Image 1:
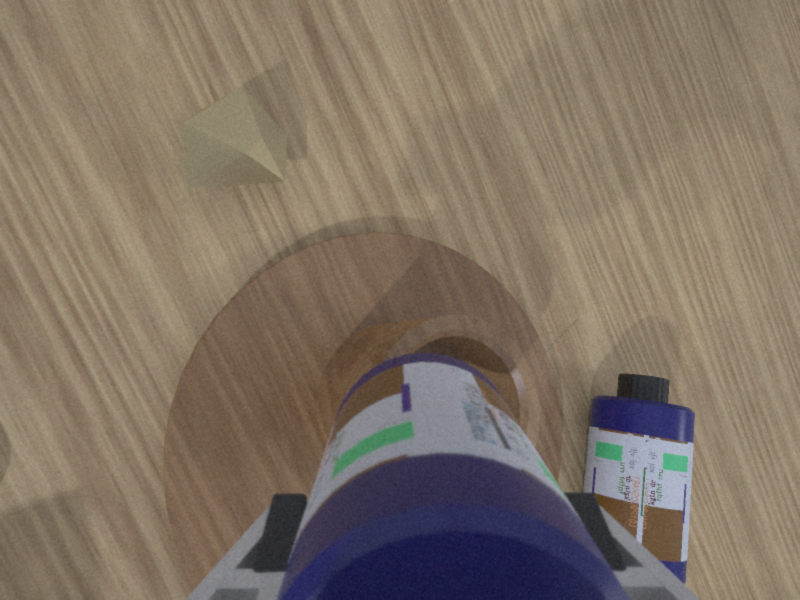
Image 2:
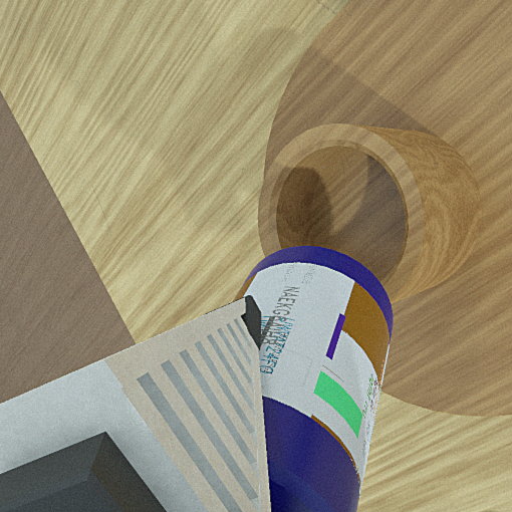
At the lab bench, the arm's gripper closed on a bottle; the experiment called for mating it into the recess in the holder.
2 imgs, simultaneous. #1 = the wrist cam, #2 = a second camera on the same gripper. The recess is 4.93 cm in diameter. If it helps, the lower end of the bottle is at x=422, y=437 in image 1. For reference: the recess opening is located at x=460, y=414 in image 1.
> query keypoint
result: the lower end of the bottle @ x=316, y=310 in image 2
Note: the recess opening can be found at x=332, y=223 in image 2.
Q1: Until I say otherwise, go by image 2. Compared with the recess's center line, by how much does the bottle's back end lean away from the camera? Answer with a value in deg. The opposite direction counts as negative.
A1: -13.0

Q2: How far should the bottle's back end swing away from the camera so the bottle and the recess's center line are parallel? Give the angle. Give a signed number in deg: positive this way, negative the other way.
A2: 13.0

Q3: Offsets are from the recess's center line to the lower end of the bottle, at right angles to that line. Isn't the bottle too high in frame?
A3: No

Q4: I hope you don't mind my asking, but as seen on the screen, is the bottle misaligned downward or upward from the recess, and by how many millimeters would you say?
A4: Downward, 25.0 mm

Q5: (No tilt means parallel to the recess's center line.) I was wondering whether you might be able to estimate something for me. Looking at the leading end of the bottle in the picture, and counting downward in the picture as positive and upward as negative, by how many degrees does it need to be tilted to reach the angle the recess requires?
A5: +25.5°

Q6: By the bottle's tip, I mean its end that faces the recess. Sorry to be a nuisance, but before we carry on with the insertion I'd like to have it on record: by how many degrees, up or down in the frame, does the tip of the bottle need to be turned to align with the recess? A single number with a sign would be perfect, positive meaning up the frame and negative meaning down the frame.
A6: -25.5°

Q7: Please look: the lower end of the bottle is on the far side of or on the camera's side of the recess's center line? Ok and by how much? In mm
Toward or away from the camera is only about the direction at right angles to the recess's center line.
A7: Camera's side, 0.8 mm
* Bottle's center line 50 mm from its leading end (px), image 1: x=437, y=556
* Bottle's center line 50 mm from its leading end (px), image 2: x=268, y=432
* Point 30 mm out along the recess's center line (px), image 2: x=276, y=231
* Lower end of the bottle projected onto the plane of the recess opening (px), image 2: x=352, y=297
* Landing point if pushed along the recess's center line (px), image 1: x=388, y=427

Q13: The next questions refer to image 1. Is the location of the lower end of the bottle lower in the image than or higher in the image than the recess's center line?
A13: Lower

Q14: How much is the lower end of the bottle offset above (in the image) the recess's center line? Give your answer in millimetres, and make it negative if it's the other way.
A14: -8.6
